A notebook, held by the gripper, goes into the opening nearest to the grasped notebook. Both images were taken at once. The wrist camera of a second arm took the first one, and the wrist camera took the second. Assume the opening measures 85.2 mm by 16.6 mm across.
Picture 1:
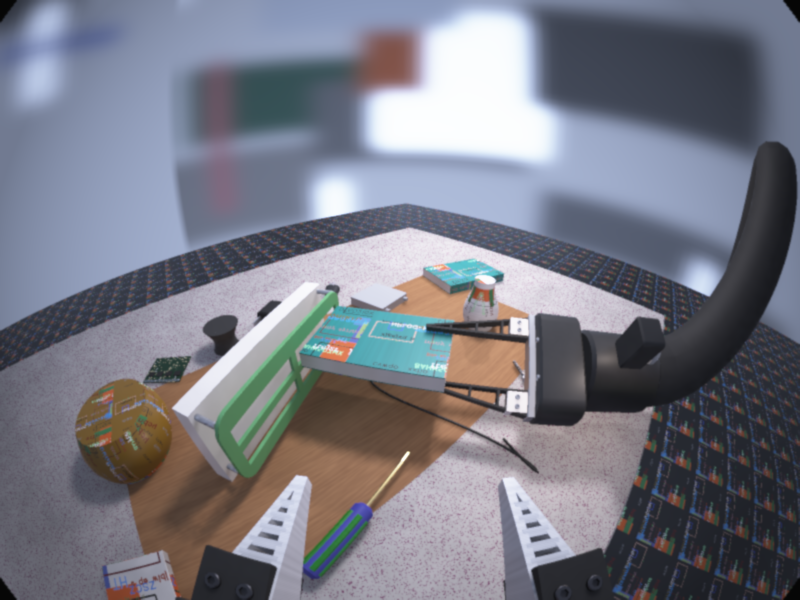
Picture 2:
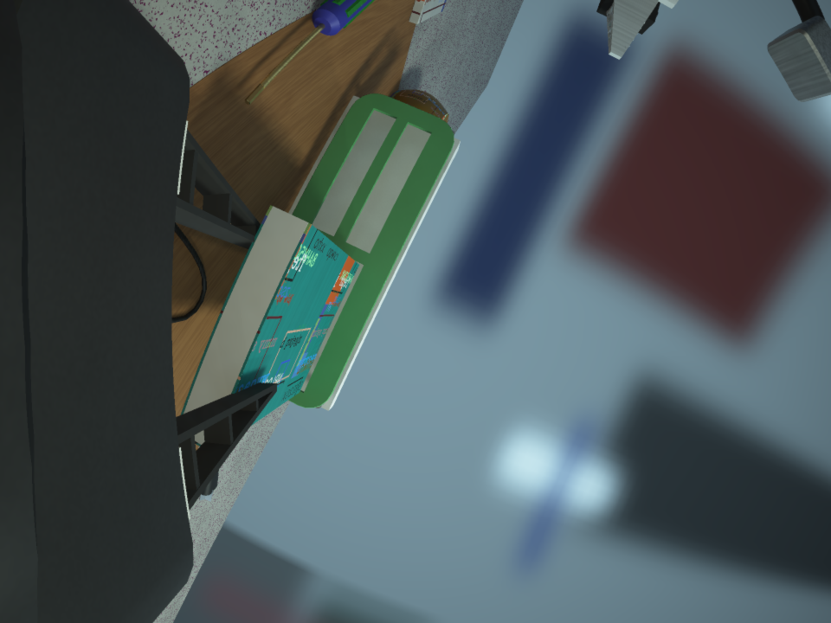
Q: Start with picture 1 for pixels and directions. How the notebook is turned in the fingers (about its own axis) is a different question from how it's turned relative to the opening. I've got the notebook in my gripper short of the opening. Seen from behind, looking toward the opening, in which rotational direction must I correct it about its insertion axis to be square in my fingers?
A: Counter-clockwise
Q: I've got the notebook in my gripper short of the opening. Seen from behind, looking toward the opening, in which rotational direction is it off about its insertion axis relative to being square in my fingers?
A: Clockwise
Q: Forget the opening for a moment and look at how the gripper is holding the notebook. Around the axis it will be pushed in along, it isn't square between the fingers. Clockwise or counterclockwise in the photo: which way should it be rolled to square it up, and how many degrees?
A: counterclockwise, 26 degrees
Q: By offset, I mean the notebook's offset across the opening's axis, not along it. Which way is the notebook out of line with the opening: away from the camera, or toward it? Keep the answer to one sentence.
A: It is out of line away from the camera.
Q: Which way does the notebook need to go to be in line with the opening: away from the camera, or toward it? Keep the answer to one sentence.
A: It needs to go toward the camera.
